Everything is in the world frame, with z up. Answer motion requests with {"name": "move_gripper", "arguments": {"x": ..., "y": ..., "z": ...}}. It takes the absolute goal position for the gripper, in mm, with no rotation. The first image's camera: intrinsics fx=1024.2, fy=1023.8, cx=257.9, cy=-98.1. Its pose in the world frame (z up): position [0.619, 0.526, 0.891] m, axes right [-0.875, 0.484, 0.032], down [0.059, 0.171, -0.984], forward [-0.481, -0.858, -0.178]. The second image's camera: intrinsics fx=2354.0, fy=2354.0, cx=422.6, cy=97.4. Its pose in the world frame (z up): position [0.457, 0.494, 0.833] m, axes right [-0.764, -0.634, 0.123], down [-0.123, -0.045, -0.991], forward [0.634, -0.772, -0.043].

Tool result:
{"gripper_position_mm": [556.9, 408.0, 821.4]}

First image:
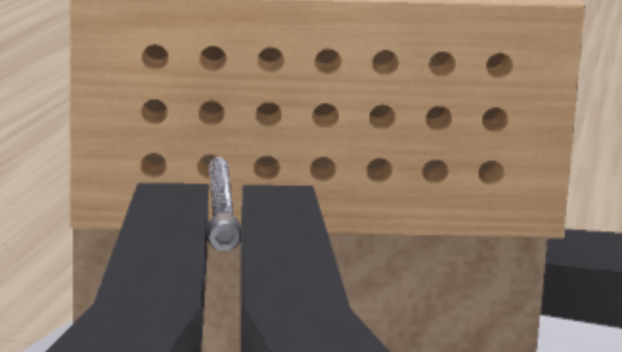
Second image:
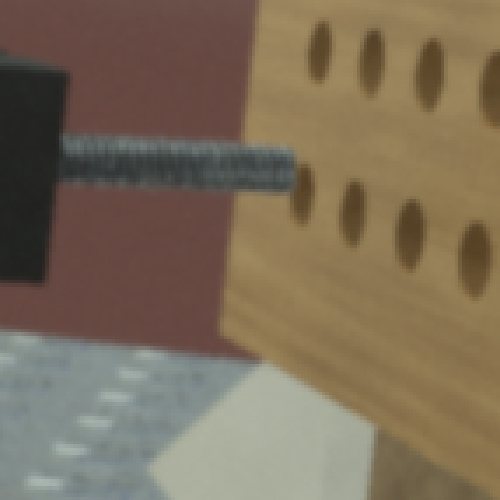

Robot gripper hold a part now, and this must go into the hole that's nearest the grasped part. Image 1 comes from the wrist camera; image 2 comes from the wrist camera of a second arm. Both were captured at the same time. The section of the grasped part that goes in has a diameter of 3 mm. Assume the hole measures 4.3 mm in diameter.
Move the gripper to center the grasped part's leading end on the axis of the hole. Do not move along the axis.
{"name": "move_gripper", "arguments": {"x": 558.2, "y": 407.3, "z": 819.0}}
